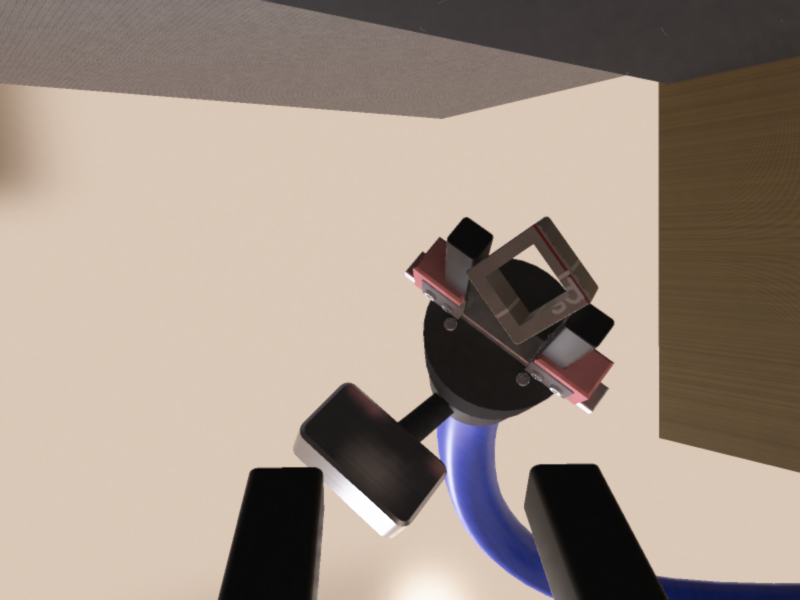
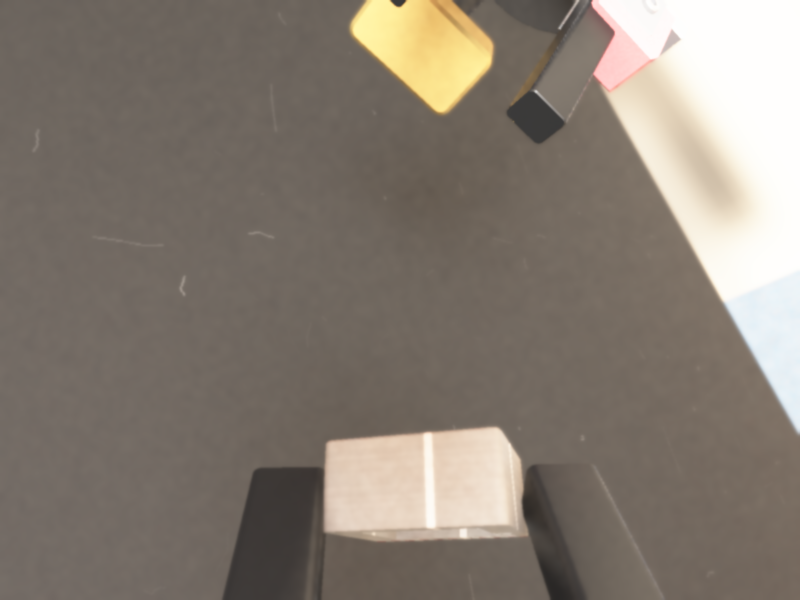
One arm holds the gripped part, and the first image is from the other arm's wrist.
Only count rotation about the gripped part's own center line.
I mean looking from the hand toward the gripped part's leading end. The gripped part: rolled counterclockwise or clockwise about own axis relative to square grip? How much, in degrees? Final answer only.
21° counterclockwise
